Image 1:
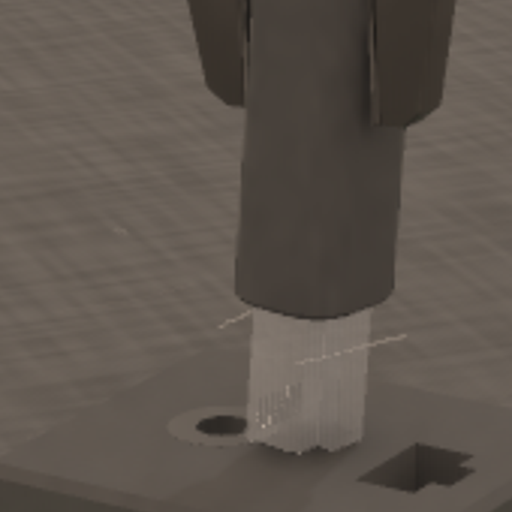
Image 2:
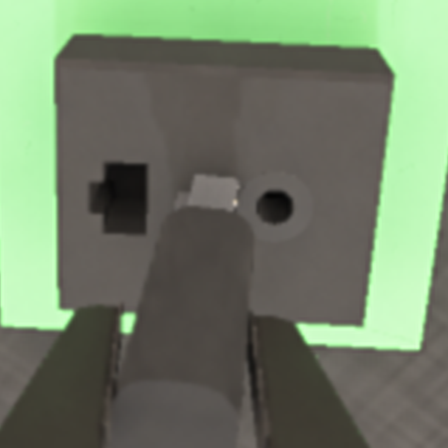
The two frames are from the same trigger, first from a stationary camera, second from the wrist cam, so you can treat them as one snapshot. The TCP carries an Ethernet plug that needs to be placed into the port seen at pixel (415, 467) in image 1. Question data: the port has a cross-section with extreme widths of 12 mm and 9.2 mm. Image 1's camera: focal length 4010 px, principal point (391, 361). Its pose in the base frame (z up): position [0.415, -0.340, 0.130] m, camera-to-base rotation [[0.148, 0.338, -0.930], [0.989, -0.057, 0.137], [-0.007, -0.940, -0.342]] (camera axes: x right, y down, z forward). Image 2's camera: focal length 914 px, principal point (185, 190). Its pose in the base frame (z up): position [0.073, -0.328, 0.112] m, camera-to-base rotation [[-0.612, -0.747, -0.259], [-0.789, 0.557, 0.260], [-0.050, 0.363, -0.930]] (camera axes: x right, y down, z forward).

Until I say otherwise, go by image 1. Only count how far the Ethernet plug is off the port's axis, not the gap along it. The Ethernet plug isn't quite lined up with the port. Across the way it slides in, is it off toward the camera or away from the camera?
away
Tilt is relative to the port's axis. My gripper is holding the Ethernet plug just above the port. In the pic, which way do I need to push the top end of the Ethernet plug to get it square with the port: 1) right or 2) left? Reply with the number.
2
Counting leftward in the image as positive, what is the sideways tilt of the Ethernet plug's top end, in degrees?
-5°
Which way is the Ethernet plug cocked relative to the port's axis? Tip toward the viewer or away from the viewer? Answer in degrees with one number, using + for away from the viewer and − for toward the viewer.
-1
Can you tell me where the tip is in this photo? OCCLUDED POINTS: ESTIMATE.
(304, 434)
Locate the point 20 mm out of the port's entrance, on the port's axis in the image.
(414, 280)
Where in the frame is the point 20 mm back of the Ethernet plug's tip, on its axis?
(316, 249)
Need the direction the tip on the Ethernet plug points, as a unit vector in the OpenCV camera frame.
[-0.07, 0.95, 0.32]
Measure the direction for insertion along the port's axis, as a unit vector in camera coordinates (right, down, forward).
[0.01, 0.94, 0.34]
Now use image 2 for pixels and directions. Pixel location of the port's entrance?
(125, 199)
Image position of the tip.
(213, 210)
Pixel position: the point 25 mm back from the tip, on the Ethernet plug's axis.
(198, 294)
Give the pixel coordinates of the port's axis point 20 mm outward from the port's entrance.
(108, 254)
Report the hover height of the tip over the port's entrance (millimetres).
0.7
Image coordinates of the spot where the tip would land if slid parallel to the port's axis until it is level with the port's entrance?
(213, 208)
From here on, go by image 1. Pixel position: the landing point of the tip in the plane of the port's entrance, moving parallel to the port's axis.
(304, 440)
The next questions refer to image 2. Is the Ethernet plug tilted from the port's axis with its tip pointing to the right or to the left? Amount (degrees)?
3° right
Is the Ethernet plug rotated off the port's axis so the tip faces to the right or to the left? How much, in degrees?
3° right
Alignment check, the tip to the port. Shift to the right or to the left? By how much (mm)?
13.8 mm left
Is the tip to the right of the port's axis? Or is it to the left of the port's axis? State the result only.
Right
